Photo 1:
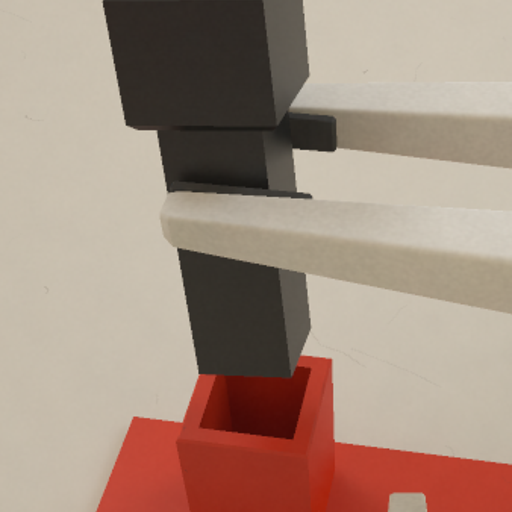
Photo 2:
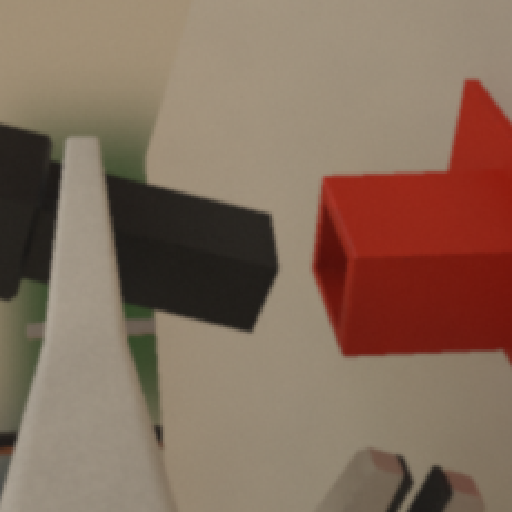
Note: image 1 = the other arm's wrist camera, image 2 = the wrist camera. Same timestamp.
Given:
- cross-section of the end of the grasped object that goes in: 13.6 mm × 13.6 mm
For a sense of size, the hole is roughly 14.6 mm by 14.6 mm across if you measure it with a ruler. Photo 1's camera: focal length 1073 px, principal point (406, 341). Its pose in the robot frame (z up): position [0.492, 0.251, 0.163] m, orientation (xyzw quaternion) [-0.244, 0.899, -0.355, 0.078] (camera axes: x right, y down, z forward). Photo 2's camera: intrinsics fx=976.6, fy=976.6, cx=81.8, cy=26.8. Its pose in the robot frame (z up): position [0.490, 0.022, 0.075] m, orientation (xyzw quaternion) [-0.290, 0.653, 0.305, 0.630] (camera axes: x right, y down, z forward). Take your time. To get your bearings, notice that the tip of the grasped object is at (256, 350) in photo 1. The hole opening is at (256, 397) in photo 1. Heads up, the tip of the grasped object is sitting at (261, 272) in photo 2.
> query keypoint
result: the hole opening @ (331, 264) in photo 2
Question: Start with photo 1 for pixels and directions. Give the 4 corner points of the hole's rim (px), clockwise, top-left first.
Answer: (222, 356), (311, 367), (293, 439), (198, 427)

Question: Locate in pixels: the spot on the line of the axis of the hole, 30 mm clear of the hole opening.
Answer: (241, 255)

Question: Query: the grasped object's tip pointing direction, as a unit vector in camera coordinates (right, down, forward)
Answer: [0.04, 0.85, 0.53]

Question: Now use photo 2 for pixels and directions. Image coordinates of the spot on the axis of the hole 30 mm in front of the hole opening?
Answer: (145, 271)

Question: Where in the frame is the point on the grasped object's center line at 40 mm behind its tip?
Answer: (19, 213)

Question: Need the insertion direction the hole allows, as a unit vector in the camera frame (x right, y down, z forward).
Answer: [1.00, -0.03, 0.02]

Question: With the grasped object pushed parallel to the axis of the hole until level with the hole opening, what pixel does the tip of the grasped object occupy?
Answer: (332, 269)

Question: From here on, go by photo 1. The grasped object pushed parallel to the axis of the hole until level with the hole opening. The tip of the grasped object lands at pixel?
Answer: (261, 399)

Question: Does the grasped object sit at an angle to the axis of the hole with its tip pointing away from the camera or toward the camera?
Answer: toward

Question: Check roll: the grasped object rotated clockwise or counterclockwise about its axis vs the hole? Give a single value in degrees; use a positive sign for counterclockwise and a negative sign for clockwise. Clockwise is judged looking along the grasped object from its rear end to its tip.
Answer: 0

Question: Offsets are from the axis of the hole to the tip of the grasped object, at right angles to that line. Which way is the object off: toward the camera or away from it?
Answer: Toward the camera, 1 mm.

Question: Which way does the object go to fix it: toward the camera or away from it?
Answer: Away from the camera, 1 mm.

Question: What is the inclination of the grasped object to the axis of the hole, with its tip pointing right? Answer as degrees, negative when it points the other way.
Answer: 2

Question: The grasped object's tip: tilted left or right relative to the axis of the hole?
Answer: right

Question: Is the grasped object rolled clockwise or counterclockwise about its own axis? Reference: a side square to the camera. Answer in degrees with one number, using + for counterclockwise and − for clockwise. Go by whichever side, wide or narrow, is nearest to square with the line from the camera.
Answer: -18

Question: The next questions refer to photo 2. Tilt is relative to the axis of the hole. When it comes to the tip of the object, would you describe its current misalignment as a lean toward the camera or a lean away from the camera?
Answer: Away
